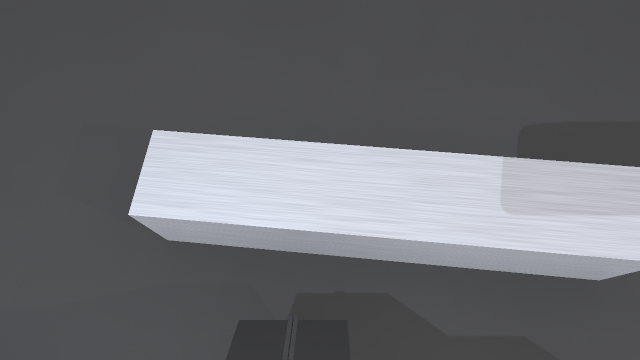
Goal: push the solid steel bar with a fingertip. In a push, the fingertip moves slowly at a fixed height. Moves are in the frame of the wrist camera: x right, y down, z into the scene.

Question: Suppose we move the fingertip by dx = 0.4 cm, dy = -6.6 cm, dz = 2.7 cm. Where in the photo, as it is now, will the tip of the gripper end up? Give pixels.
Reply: (310, 127)

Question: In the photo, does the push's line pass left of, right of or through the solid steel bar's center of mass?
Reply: Left of it

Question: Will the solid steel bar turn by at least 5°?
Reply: Yes

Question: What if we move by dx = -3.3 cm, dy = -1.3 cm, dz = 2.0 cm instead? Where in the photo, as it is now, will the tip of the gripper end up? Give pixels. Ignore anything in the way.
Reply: (200, 282)
